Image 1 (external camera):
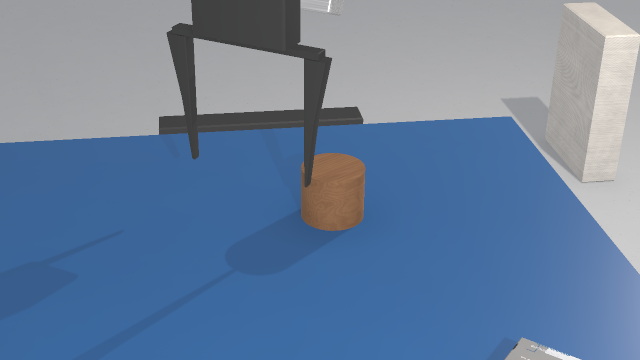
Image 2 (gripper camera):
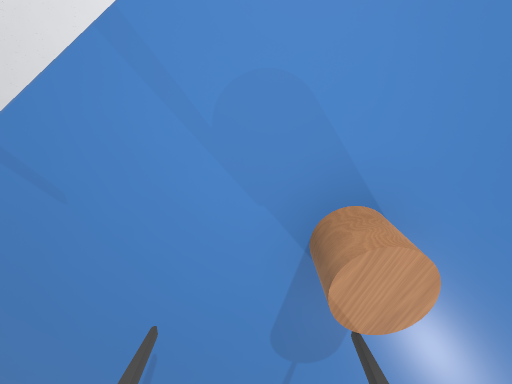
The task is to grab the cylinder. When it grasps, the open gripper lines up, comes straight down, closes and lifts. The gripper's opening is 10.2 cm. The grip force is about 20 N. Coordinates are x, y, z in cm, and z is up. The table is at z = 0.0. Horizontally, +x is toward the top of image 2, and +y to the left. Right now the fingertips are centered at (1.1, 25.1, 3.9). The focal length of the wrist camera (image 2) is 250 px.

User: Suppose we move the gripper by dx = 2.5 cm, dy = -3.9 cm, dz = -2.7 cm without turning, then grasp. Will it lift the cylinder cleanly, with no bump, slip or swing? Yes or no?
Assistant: Yes

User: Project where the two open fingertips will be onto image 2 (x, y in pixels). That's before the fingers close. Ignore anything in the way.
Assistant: (233, 259) and (406, 260)

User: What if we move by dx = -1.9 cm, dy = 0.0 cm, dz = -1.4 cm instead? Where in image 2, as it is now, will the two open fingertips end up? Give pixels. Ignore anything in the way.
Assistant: (170, 334) and (339, 336)

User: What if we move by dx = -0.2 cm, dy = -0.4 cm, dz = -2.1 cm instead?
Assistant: (177, 302) and (346, 304)

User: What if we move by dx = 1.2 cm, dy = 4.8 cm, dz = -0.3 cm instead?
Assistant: (64, 307) and (259, 309)
